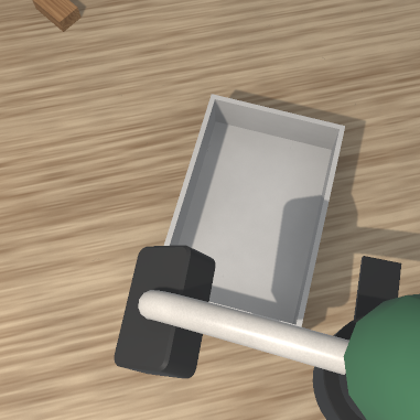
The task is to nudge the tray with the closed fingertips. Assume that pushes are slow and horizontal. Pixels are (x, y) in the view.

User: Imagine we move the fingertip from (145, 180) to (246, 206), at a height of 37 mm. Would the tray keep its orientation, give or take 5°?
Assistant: Yes
